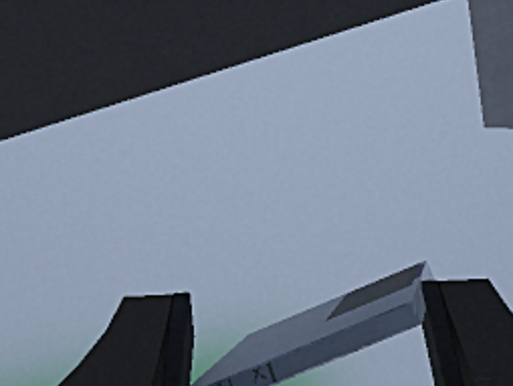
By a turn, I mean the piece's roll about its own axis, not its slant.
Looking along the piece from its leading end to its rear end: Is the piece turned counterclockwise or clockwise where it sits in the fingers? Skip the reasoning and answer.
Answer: clockwise

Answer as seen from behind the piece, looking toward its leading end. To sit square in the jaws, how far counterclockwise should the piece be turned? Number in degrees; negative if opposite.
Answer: -19

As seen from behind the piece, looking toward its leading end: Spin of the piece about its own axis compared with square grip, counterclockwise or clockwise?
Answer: counterclockwise

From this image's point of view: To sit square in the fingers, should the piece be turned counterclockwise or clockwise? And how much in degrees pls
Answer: 19° clockwise
